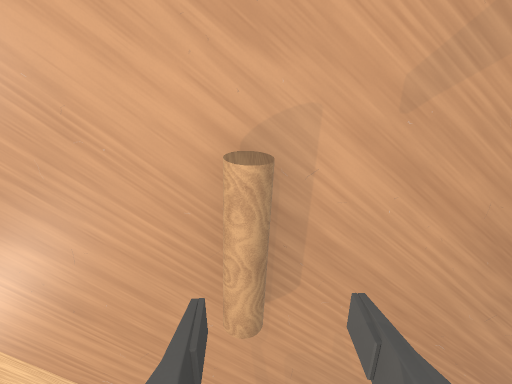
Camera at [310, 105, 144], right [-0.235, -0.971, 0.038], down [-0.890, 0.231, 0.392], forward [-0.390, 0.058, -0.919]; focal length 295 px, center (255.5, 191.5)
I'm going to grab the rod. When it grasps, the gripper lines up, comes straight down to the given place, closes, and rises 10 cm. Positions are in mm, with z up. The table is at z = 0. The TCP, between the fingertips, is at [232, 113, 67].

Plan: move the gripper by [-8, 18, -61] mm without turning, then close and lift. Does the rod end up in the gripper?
Yes.

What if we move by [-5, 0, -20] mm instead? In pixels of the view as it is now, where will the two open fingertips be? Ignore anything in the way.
[215, 284] and [333, 280]

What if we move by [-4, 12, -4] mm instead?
[178, 322] and [313, 317]

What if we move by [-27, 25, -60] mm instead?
[190, 276] and [276, 273]
